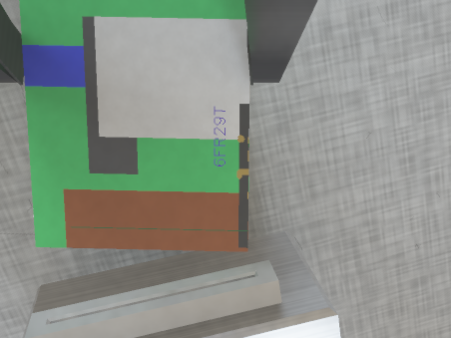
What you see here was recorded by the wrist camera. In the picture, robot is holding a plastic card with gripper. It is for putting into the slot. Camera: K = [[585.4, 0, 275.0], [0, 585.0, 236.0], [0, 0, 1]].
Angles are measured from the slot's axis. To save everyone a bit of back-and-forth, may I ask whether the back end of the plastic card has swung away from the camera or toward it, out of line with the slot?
Away

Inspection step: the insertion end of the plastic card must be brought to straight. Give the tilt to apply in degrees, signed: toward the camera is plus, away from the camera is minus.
-11°

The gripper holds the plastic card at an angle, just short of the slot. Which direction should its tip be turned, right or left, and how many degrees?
Right, 13 degrees

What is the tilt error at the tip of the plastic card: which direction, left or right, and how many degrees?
Left, 13°
